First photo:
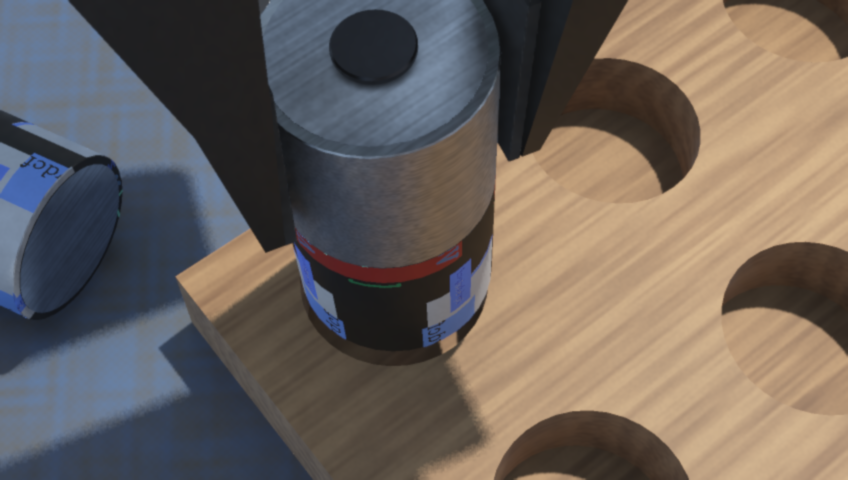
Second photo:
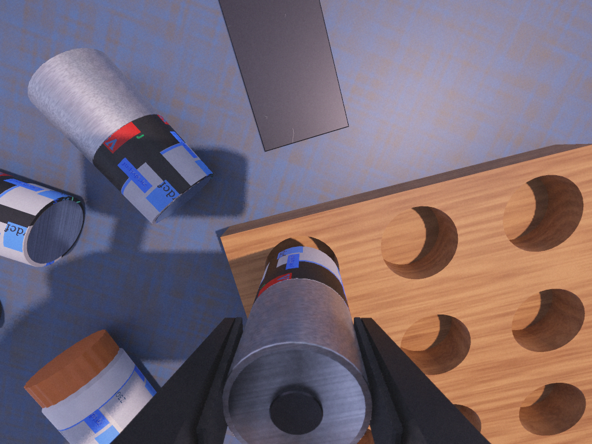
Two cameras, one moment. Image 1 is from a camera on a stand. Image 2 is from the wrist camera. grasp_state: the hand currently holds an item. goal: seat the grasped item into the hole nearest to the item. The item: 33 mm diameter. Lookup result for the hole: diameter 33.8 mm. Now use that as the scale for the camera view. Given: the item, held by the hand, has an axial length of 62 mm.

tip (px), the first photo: [396, 264]
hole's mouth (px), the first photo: [394, 279]
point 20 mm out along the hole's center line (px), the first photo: [392, 223]
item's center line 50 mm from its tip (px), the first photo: [379, 98]
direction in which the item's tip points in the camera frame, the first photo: [0.03, 0.47, 0.88]
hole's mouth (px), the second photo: [301, 271]
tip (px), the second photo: [301, 283]
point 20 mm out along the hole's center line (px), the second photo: [302, 293]
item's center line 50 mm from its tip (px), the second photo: [297, 371]
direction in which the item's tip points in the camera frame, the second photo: [0.04, -0.24, 0.97]
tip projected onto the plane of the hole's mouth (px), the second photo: [301, 274]
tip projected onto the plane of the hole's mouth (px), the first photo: [396, 286]

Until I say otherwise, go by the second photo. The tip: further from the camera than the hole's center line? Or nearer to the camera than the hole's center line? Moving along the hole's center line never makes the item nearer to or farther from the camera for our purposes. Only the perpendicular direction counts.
further

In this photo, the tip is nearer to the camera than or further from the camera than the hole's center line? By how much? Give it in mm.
further, 1.4 mm

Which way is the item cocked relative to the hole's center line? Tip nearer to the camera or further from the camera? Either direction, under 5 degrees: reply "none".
none

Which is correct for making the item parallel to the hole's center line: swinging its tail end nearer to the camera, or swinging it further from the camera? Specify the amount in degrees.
0 degrees

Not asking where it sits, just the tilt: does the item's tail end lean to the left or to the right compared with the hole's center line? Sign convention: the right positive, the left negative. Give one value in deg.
-2

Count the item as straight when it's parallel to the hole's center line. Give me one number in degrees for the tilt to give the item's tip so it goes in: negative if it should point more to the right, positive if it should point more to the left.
+2°
